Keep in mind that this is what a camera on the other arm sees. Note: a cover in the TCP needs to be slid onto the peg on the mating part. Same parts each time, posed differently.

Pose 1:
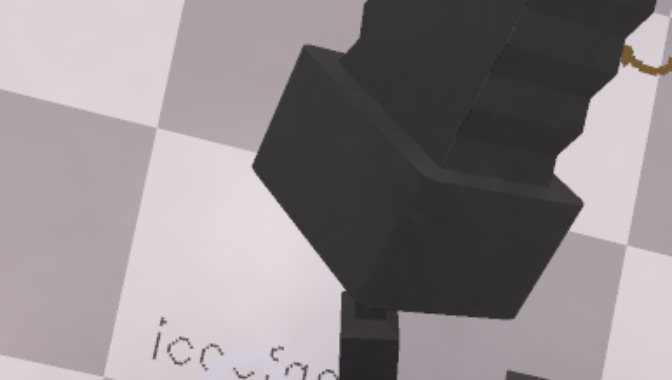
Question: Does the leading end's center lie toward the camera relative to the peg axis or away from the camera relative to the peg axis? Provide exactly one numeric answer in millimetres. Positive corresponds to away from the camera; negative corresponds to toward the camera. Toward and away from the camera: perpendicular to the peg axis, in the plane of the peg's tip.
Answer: -1.5
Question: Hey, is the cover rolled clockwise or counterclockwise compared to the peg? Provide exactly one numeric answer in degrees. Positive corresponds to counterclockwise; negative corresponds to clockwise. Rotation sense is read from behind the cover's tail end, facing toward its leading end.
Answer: 31

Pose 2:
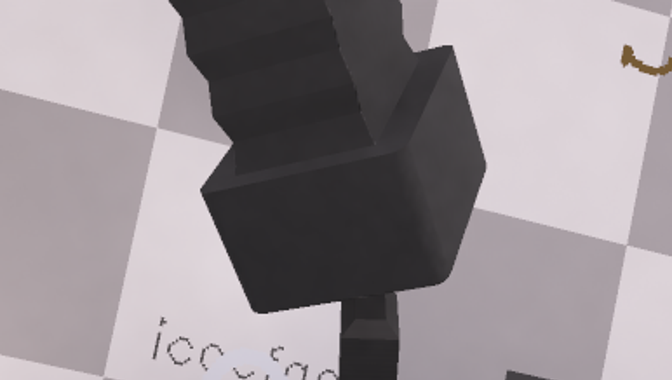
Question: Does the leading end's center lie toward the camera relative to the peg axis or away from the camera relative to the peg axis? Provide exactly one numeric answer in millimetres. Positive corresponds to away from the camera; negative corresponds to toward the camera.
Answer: 0.0
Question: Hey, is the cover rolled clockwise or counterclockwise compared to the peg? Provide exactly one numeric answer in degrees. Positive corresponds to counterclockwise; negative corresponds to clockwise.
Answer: -15

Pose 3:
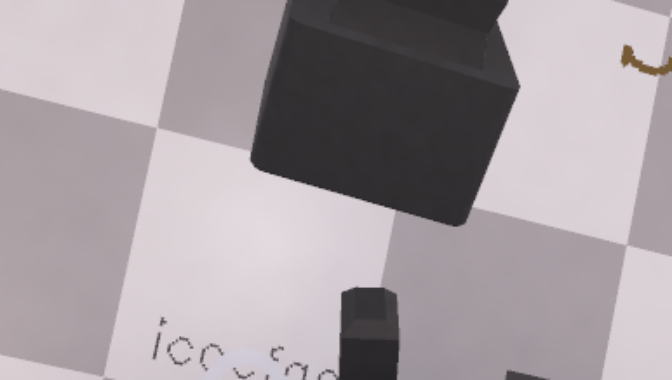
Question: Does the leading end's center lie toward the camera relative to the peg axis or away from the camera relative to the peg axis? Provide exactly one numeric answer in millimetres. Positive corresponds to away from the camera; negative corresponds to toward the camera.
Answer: 0.8
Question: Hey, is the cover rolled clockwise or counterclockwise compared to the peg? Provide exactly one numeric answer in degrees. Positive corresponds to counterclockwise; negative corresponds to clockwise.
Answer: 0

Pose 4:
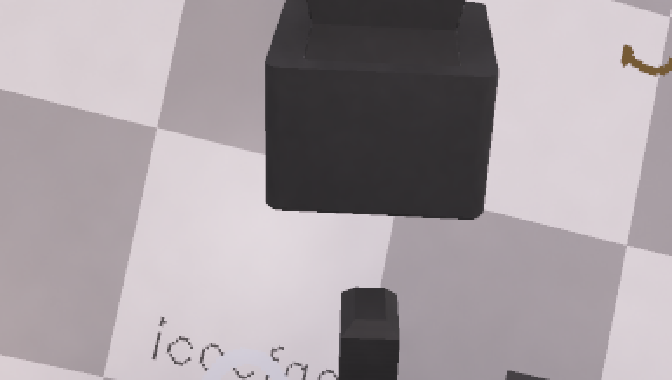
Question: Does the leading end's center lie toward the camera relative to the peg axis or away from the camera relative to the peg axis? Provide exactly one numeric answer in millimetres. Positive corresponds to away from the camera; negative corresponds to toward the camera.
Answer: 3.3
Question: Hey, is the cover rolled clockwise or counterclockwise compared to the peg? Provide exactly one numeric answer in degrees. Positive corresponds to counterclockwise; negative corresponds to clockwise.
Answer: -2

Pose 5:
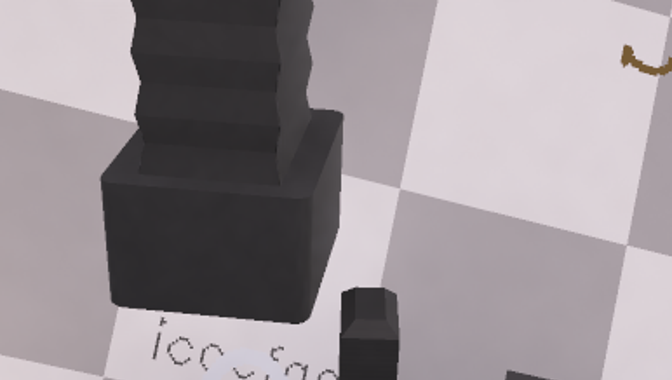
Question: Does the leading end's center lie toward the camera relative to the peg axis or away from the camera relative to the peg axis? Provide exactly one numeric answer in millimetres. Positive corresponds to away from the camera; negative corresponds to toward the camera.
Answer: 4.7
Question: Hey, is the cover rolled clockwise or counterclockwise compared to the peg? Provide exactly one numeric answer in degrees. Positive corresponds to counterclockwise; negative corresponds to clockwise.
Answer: -7

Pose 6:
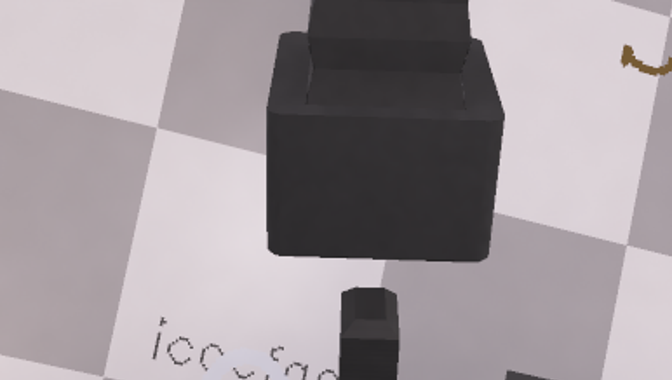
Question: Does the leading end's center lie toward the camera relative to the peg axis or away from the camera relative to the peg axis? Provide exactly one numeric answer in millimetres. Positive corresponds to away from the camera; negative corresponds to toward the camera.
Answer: 0.0
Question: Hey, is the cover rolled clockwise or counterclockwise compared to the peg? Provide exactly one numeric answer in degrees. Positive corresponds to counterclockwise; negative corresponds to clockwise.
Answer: 0

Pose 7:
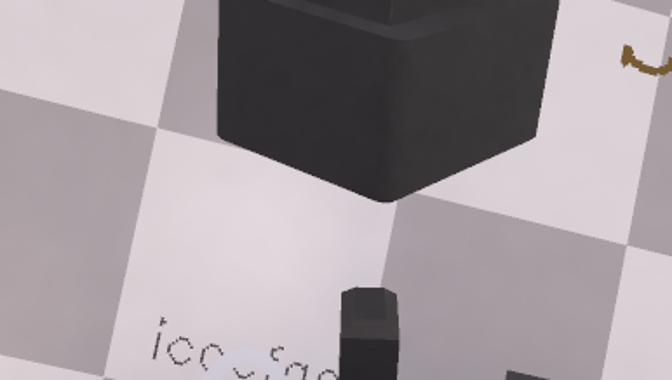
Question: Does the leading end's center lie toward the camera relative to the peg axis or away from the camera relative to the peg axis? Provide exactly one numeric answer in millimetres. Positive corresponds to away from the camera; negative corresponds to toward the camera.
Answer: -2.9
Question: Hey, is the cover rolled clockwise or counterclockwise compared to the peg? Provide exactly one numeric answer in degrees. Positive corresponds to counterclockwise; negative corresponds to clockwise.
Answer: -39

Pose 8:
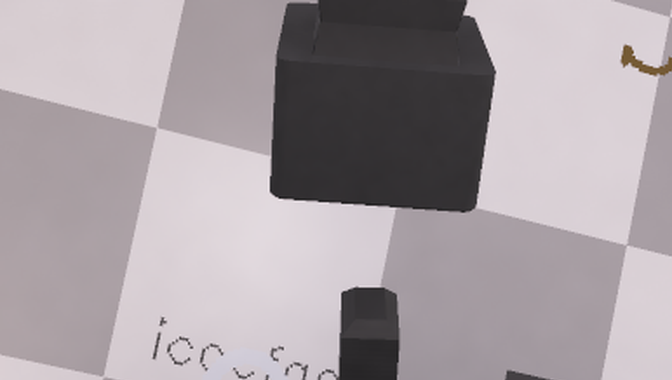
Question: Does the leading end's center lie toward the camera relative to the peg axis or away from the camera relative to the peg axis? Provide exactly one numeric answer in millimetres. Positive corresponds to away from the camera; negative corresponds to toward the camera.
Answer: 8.0
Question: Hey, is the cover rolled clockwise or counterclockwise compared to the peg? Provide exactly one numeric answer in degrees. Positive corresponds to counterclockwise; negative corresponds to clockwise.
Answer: 0
